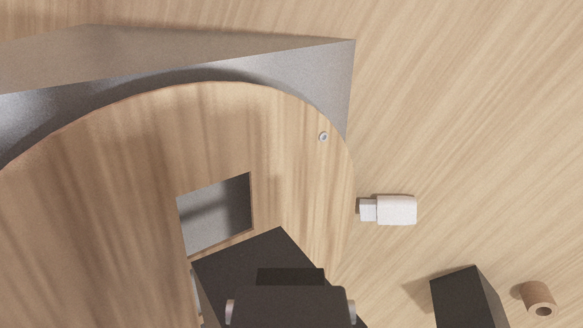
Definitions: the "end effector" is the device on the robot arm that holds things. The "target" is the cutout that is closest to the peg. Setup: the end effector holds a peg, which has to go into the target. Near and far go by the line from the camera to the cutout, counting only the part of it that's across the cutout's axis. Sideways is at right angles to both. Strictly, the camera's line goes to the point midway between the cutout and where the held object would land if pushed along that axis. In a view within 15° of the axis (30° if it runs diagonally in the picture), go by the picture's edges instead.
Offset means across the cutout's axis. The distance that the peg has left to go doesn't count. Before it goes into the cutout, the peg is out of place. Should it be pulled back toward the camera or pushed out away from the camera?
Pulled back
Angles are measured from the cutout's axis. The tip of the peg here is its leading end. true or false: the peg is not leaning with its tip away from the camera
false
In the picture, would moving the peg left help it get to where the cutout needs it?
No
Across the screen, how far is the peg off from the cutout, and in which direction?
7 mm to the left
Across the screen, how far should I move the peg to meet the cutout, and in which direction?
7 mm to the right
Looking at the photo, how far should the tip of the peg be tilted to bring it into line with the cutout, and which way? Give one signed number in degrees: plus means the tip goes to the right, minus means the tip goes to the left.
-4.5°
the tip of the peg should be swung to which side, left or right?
left
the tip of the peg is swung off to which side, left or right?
right
